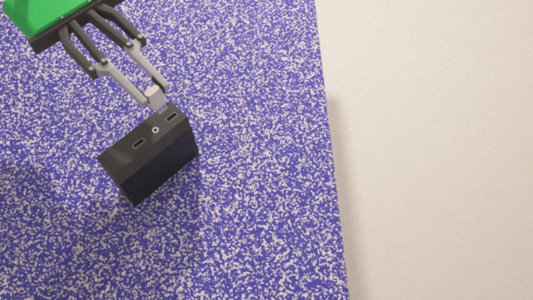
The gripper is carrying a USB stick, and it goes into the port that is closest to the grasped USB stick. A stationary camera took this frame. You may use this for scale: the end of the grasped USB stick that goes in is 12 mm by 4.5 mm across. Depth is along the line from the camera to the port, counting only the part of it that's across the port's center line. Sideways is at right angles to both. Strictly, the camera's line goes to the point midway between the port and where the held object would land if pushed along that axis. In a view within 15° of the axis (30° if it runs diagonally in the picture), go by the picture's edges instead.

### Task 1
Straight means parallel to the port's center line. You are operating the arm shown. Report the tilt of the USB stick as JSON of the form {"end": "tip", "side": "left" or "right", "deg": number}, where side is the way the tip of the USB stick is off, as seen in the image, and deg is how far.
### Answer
{"end": "tip", "side": "right", "deg": 5}
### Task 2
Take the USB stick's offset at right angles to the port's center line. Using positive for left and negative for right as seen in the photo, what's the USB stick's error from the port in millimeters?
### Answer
+6.9 mm
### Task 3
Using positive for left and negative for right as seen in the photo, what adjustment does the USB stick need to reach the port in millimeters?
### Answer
-6.9 mm
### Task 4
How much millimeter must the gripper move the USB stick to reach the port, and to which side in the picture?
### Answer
6.9 mm to the right
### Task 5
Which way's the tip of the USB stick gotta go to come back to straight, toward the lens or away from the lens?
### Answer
Away
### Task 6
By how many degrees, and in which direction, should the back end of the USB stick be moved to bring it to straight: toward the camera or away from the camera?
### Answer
7°, toward the camera
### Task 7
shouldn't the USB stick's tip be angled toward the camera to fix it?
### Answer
no
